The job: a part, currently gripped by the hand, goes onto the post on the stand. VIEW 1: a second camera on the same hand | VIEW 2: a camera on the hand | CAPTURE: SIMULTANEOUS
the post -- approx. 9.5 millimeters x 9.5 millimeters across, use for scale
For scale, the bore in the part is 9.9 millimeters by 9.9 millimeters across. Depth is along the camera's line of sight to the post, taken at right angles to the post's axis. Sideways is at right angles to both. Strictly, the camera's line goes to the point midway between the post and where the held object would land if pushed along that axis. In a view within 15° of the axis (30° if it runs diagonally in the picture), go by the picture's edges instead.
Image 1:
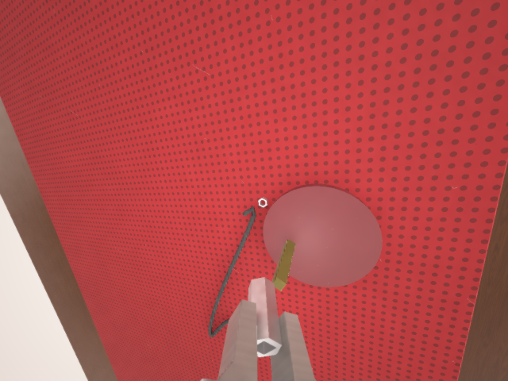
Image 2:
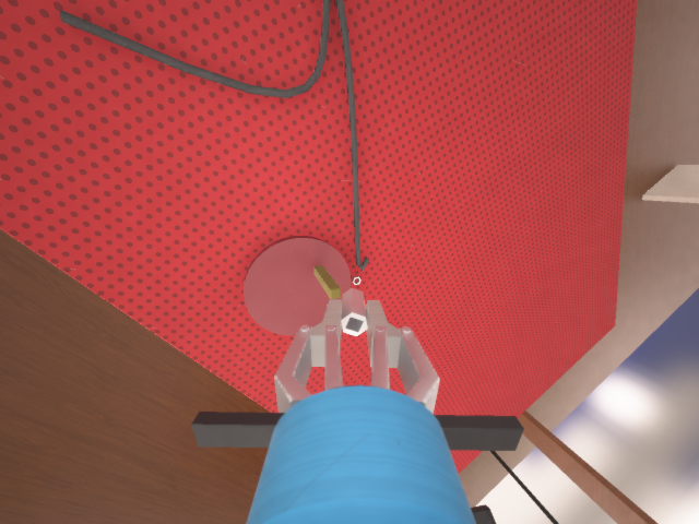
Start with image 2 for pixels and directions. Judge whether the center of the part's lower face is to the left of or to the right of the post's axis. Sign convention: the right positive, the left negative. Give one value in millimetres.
9.7
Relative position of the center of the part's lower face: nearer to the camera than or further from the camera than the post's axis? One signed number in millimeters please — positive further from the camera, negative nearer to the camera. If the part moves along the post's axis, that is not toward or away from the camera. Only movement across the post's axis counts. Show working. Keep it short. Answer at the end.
Image 2: leading end at (353,298), post at (335,294)
Image 1: leading end at (261,285), post at (278,285)
Let g be the gap along the axis, d the offset away from image 2's camera, and s the offset to the right in image 2
s ≈ 9.7 mm
In image 2 it looks 11.3 mm out along the axis: 0.54 g + 0.84 d - 0.04 s = 11.3
In image 1 it looks 5.0 mm out along the axis: 0.71 g - 0.67 d + 0.22 s = 5.0
Solving: g = 10.7 mm, d = 7.0 mm
Answer: 7.0
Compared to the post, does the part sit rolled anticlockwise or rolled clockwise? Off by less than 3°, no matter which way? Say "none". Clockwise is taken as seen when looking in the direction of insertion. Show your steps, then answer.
Across its leading end, its midline runs from (343,294) to (364,301)
Matched to the post, that would run from (342,297) to (364,298)
So it's rolled about 20° clockwise
Answer: Clockwise
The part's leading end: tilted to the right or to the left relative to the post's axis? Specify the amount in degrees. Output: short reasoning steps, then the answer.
Leading end at (353,298)
30 mm back along its center line: (354,318)
If it were straight, that would be at (369,316)
The difference has a component of 13.4 px to the left
At about 1.41 px/mm, that's 13.4 / 1.41 = 9.5 mm
Its tail end leans asin(9.5 / 30) = 18° that way, so its leading end points to the right
Answer: Right, 18°
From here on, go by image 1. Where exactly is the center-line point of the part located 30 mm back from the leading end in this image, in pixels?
(263,333)
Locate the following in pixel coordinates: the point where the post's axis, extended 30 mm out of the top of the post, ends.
(267,321)
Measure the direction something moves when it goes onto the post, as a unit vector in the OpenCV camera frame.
[0.34, -0.26, 0.90]
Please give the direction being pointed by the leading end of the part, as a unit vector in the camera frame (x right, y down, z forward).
[0.00, -0.41, 0.91]
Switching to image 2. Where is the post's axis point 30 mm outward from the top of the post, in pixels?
(348,311)
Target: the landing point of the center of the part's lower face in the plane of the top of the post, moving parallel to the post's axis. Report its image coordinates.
(349,292)
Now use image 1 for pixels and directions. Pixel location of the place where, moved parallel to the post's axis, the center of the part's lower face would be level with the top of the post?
(265,275)
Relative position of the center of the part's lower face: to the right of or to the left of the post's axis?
Left
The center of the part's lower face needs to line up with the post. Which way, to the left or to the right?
Right
